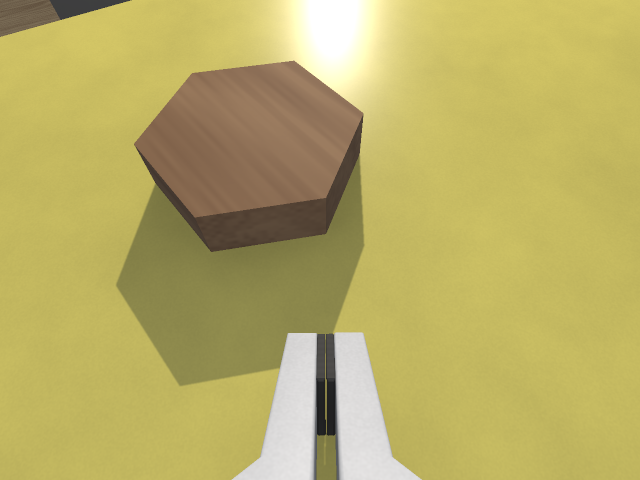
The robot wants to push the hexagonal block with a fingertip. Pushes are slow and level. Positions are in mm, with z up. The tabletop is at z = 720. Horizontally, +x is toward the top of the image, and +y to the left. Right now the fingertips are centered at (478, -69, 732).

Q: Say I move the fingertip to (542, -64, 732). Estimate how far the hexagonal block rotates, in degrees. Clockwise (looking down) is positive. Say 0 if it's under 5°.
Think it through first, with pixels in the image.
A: The push goes from (325, 359) to (310, 176).
In the image, it goes mostly up.
The center of mass is at (255, 149).
The push's line passes right of the center of mass.
Pushing up, right of the center of mass, turns it counterclockwise.
Answer: -11

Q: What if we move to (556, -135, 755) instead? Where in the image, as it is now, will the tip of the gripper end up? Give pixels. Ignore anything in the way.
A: (528, 94)
